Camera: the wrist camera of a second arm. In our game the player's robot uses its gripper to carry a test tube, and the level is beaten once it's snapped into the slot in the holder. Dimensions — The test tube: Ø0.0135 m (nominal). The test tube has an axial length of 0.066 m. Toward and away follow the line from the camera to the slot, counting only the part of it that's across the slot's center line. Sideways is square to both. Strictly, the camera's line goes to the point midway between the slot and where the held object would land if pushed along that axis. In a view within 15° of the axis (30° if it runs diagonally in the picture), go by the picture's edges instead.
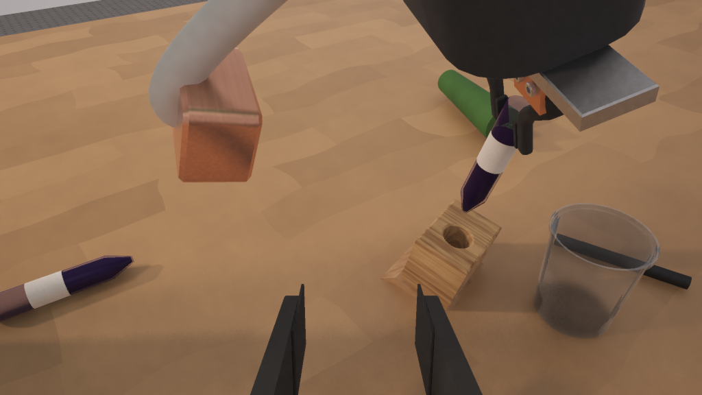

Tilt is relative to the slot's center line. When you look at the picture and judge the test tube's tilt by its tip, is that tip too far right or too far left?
The tip is too far left.
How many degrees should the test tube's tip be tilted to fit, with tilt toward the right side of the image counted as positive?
1.6°
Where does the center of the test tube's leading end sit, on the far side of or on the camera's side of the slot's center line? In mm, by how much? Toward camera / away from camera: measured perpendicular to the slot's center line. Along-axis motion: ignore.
16.4 mm to the far side
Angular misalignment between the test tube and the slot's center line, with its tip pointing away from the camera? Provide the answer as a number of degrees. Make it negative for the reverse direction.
0.9
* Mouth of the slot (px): (458, 235)
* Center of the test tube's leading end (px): (464, 210)
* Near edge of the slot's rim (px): (453, 245)
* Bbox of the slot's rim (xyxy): [443, 224, 472, 247]
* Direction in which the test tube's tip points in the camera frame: [-0.19, 0.68, 0.71]
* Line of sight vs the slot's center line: 46.3°
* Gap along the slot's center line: 2.4 mm
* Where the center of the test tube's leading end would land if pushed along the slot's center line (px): (463, 213)
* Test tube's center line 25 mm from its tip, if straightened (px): (482, 174)
